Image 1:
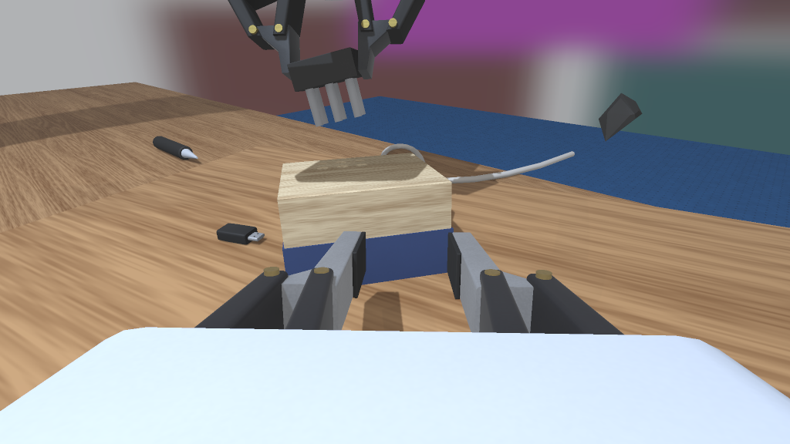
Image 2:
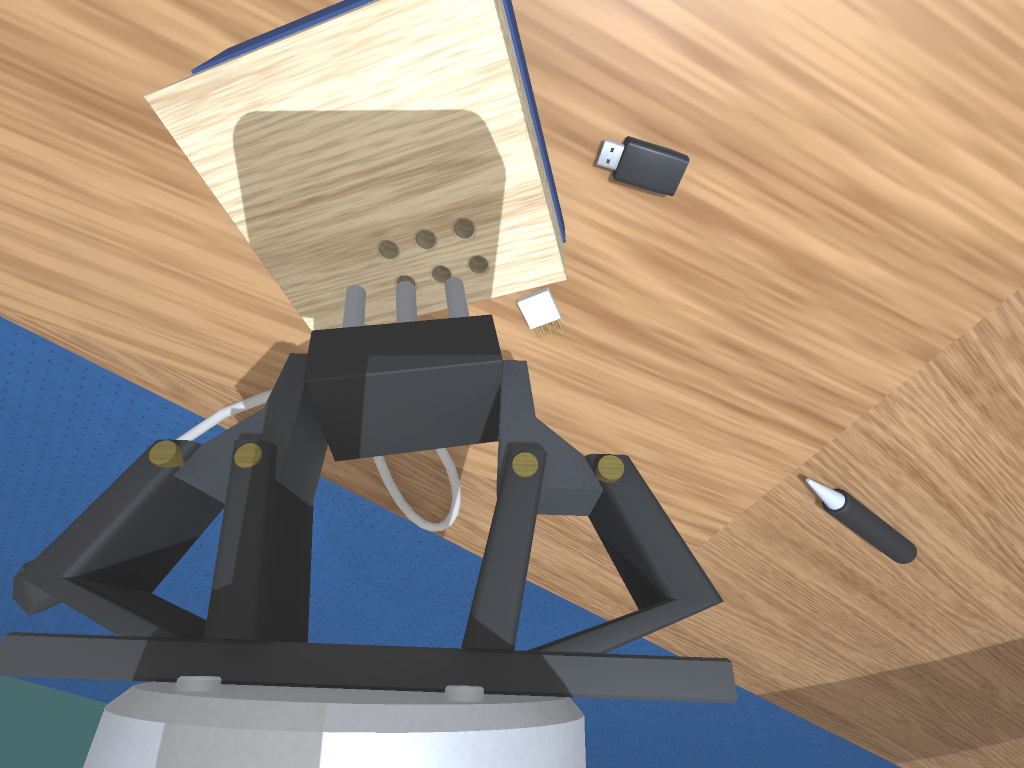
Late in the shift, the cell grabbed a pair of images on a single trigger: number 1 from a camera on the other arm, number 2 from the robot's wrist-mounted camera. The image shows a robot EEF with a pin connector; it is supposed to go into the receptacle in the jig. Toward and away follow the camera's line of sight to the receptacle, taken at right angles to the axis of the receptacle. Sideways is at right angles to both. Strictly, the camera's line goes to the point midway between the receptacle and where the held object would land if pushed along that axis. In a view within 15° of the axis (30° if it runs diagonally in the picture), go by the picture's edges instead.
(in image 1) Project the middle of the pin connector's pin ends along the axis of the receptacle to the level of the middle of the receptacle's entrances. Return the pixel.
(344, 164)

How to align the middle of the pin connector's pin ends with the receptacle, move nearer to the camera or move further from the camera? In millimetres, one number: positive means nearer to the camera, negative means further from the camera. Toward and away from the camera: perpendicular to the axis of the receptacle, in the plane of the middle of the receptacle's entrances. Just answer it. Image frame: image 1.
-1

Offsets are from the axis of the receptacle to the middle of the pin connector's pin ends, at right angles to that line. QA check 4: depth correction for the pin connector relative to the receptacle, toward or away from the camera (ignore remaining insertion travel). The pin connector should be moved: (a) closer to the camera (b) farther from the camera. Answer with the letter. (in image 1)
b

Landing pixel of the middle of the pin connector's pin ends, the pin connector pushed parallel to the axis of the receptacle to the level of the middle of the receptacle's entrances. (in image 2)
(425, 256)

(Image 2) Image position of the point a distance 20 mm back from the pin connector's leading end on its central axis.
(411, 360)

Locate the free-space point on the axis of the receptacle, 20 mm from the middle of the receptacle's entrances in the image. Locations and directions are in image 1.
(338, 132)

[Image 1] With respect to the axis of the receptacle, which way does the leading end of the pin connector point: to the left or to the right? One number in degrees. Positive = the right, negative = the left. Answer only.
+11

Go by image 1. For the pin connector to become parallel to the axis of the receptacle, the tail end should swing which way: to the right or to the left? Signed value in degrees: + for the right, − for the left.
+11

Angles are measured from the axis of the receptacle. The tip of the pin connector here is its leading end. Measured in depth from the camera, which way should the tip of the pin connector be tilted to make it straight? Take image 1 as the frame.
Away from the camera

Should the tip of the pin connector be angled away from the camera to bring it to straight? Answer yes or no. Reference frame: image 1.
yes

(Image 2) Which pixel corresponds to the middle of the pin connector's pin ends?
(408, 308)

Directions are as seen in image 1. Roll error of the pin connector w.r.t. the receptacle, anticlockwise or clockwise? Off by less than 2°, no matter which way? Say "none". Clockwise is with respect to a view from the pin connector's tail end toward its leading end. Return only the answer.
Clockwise

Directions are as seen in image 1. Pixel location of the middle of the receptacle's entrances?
(341, 164)

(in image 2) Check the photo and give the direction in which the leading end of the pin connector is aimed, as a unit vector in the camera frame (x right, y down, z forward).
[-0.17, -0.70, 0.69]

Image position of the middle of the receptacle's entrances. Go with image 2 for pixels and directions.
(433, 258)

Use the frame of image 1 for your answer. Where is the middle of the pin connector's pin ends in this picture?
(341, 120)

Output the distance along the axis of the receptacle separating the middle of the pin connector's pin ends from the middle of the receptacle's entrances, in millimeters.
27 mm

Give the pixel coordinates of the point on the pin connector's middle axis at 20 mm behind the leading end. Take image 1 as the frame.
(331, 86)

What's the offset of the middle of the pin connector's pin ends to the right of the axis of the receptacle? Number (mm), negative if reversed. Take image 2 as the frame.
-2

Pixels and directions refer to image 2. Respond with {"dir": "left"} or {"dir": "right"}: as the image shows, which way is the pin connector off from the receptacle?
{"dir": "left"}
